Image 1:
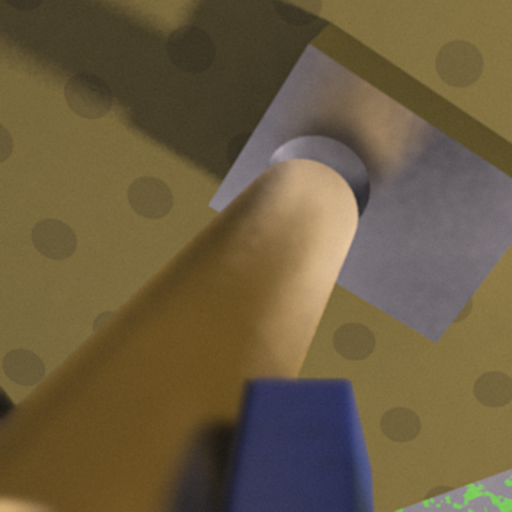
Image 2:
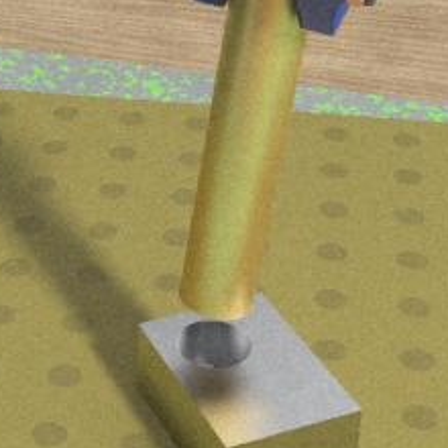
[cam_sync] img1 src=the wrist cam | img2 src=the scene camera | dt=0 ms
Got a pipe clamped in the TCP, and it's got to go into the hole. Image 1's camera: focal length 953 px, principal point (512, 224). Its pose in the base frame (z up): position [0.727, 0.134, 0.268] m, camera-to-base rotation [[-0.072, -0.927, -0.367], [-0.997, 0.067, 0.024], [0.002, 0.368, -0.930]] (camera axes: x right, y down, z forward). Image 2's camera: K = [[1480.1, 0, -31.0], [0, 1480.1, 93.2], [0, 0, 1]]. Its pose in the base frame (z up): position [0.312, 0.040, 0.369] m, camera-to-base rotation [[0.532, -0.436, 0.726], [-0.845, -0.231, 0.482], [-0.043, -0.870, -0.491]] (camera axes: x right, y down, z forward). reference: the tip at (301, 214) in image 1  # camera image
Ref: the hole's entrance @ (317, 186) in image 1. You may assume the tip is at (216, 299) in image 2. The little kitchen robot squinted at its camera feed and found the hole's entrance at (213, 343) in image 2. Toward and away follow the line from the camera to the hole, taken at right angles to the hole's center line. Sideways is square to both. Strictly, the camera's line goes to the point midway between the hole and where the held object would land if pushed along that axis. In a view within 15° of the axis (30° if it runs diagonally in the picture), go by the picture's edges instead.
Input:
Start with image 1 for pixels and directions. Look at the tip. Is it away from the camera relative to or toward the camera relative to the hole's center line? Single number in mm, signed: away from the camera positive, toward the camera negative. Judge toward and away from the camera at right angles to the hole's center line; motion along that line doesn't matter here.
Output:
-0.1
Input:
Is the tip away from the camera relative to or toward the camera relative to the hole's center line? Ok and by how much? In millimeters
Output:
toward, 0.1 mm
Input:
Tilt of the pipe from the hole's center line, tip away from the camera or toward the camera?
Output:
away
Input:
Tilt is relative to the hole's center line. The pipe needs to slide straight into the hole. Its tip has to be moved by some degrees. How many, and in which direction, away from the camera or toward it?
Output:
8 degrees, toward the camera.
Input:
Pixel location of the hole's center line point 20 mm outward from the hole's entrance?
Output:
(298, 219)
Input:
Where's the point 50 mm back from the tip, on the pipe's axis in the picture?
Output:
(251, 287)
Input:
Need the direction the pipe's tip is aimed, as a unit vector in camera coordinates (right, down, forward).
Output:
[-0.06, -0.24, 0.97]
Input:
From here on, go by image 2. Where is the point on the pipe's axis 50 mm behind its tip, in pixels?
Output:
(242, 156)
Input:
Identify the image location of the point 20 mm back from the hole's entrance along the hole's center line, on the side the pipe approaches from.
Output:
(216, 293)
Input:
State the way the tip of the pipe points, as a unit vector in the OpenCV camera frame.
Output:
[-0.08, 0.90, 0.42]
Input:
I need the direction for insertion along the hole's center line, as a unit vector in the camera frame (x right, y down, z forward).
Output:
[0.04, 0.87, 0.49]
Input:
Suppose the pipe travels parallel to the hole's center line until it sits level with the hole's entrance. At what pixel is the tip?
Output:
(213, 343)
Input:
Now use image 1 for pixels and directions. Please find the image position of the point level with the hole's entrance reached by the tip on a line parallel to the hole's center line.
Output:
(317, 186)
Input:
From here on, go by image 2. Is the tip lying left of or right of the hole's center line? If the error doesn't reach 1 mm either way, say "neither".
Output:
neither
